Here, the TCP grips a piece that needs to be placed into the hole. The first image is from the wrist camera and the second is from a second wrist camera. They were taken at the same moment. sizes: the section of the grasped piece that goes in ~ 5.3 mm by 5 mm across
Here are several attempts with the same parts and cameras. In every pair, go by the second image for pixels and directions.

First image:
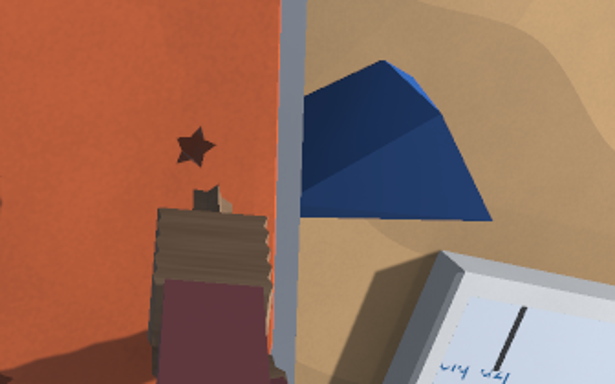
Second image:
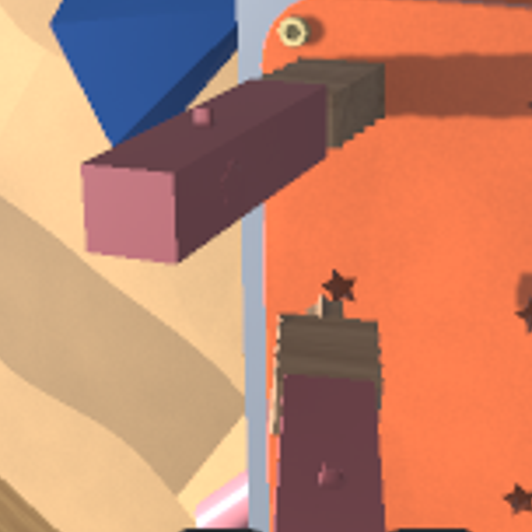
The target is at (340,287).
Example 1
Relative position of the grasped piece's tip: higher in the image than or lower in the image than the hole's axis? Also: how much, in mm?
Higher, 1.8 mm
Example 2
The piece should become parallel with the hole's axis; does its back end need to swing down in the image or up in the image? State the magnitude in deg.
Up, 0.7°
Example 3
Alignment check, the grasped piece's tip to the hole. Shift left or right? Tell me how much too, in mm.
Left, 2.6 mm
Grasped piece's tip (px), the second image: (325,309)

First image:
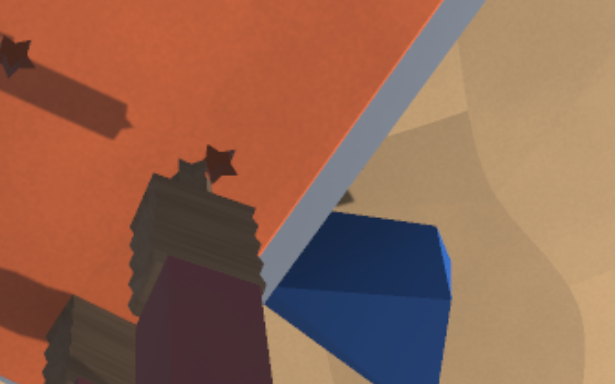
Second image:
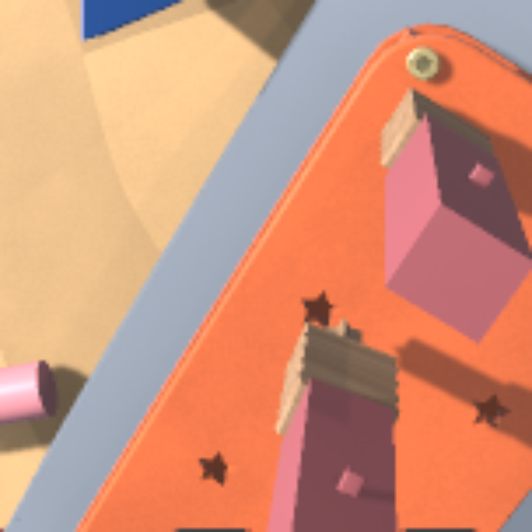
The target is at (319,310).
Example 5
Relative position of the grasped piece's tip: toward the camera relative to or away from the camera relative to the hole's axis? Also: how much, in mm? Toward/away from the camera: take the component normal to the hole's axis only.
Away, 1.1 mm
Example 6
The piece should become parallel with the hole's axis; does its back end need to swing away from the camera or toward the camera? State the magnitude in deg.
Away, 0.3°
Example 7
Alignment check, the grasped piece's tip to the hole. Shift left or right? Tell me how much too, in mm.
Left, 3.7 mm
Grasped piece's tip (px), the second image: (343,334)

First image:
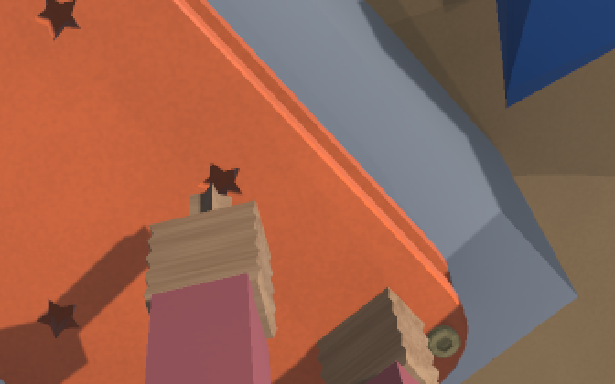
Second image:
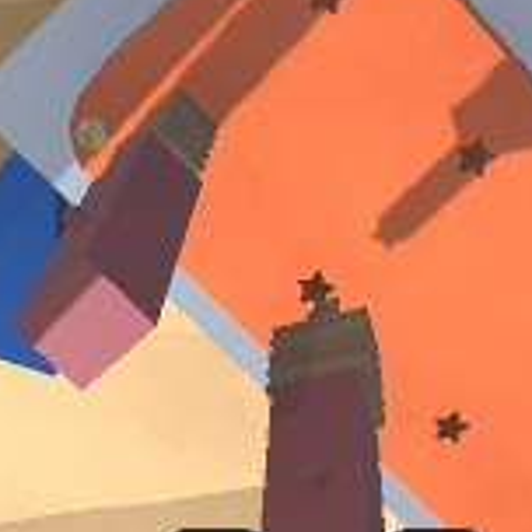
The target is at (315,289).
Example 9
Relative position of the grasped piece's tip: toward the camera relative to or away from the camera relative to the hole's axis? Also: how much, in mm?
Away, 0.2 mm
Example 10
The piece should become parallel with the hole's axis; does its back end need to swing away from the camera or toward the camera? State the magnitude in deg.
Away, 1.1°
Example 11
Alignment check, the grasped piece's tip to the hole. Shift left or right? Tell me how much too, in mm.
Left, 1.5 mm
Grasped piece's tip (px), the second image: (325,309)

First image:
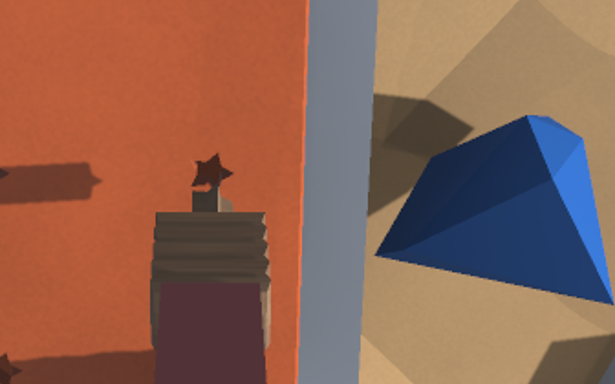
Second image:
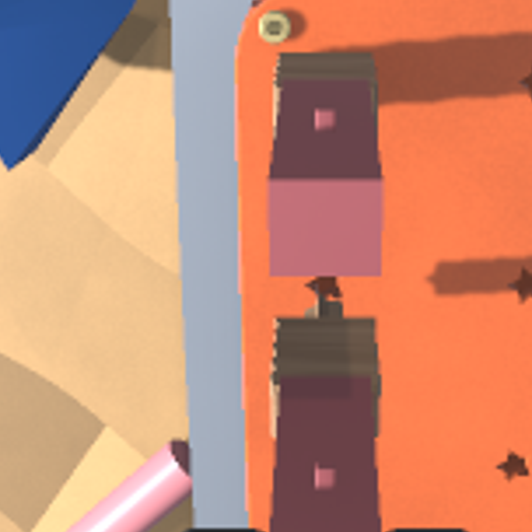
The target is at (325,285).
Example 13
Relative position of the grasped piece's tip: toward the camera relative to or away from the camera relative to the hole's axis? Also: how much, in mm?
0.0 mm
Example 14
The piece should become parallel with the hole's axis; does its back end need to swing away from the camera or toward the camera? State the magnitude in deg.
0.0°
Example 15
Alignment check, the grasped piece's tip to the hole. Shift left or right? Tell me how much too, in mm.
0.0 mm
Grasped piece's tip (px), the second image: (325,309)

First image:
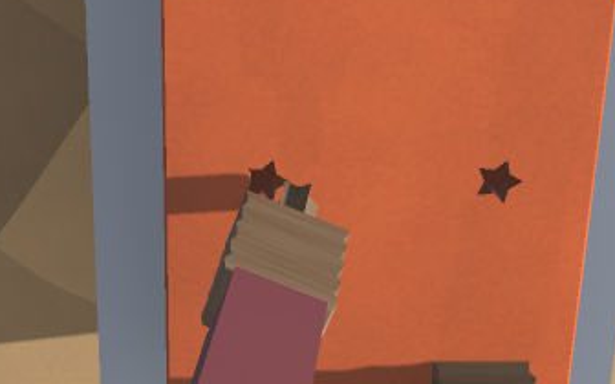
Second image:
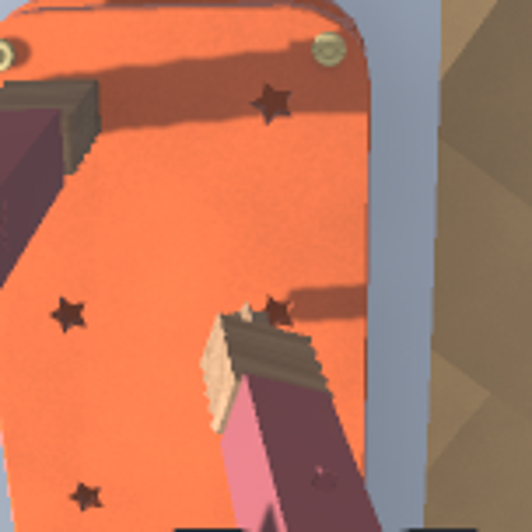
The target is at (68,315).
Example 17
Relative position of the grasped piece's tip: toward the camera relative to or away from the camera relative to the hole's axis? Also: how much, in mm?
Toward, 8.8 mm
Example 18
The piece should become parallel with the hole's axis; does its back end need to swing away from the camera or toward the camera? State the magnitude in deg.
Away, 3.9°
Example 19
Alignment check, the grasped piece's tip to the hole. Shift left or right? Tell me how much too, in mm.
Left, 23.9 mm
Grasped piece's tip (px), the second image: (246,318)

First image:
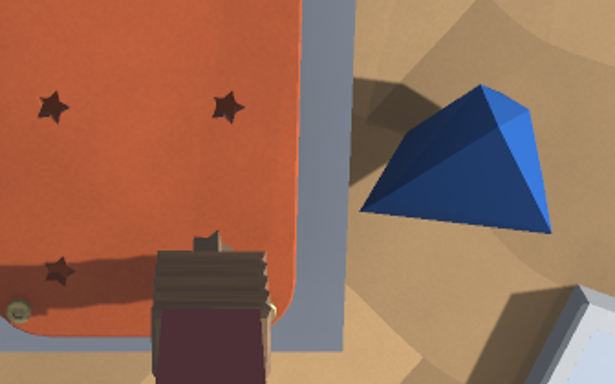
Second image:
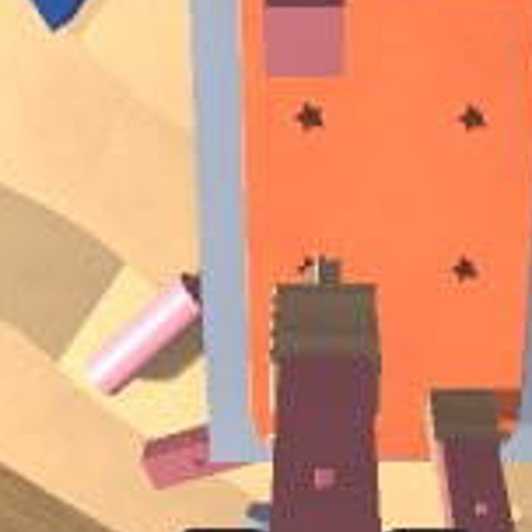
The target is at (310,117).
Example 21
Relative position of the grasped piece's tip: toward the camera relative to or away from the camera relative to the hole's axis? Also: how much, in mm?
Away, 0.8 mm
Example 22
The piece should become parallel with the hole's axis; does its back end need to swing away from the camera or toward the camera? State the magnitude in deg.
Toward, 2.1°
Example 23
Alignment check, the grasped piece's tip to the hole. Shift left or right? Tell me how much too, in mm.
Left, 2.6 mm
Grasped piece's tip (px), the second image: (324,269)
